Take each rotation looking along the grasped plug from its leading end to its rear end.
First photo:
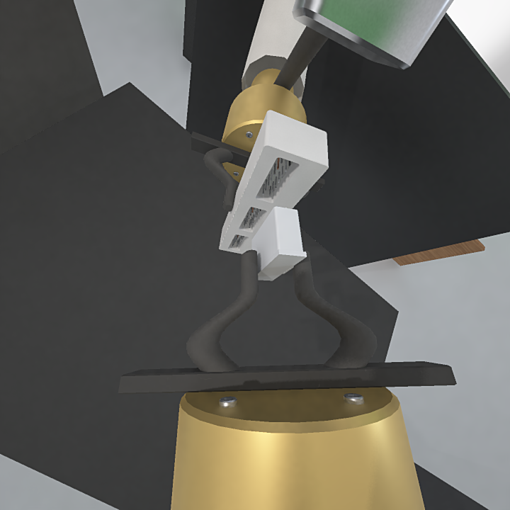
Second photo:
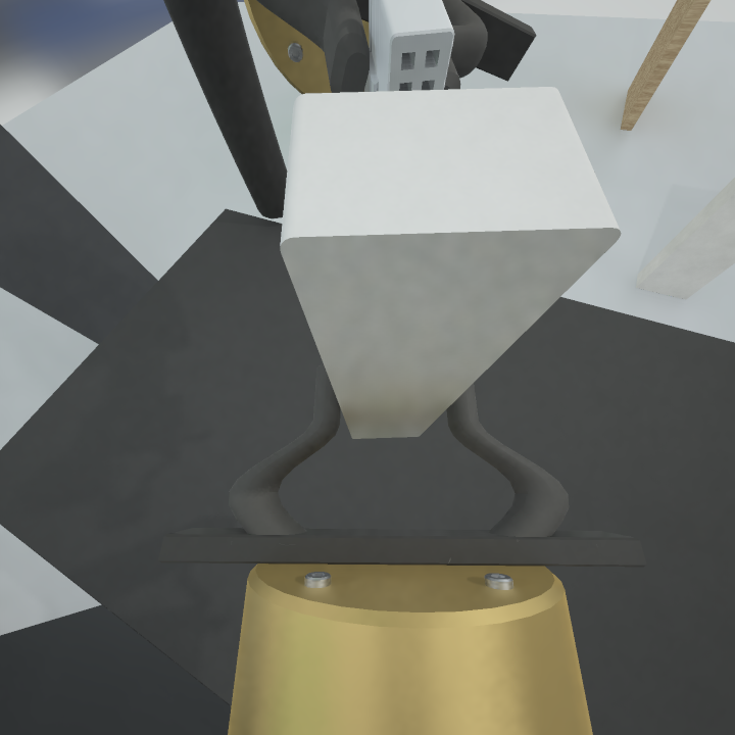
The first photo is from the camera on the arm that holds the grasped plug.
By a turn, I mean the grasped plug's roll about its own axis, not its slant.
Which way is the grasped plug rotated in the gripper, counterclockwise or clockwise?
Counterclockwise
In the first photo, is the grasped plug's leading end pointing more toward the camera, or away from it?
Away
